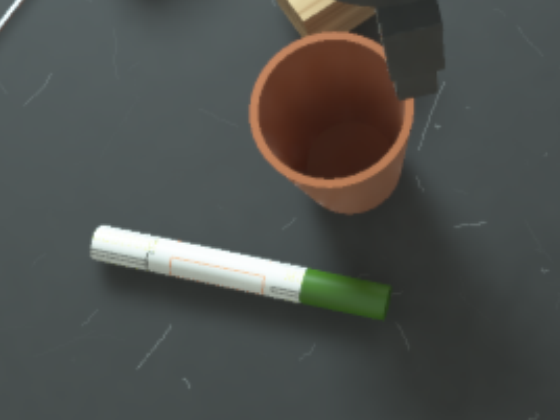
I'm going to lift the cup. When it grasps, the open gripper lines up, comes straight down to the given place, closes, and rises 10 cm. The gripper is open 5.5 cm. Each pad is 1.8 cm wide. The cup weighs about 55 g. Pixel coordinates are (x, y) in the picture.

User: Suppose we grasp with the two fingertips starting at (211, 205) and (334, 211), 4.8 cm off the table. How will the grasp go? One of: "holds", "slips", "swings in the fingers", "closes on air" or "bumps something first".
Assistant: bumps something first
